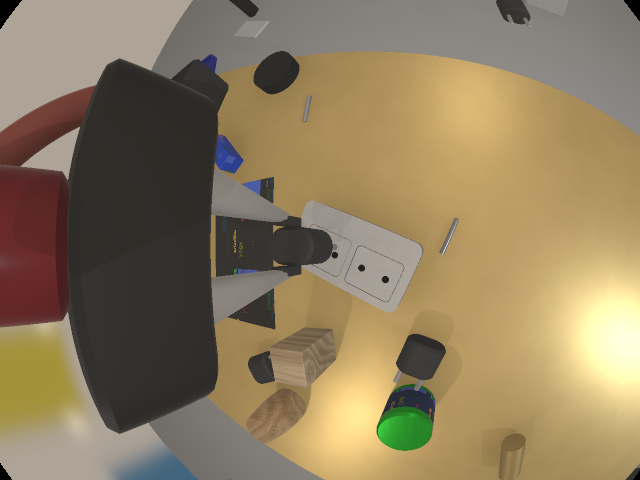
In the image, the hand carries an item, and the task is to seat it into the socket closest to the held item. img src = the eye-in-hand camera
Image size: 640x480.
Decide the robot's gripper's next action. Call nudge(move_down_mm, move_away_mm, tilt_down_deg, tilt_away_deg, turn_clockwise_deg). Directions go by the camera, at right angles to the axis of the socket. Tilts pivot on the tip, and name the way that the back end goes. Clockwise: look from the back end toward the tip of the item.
nudge(2.3, 1.4, 1, -2, 23)

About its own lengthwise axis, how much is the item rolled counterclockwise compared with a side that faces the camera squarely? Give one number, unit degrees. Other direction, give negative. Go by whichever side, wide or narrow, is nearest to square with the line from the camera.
1
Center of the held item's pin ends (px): [323, 246]
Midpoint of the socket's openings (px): [324, 249]
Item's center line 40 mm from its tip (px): [291, 246]
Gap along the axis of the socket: 4.0 mm
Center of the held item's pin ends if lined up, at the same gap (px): [321, 250]
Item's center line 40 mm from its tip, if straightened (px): [294, 247]
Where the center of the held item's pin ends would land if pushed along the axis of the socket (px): [325, 246]
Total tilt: 3°
